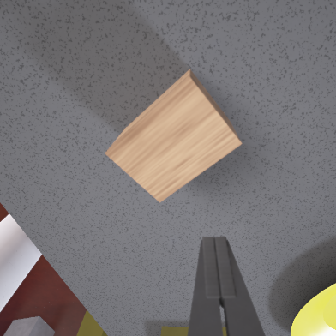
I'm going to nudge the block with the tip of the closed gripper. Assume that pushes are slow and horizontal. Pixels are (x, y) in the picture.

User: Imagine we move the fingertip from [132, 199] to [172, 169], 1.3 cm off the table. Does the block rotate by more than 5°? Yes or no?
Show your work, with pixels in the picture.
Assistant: In the picture, it goes mostly right.
The center of mass is at [175, 135]. Projected to the push's height, it's at [176, 130].
The push's line passes below the center of mass.
Pushing right, below the center of mass, turns it counterclockwise.
Answer: Yes
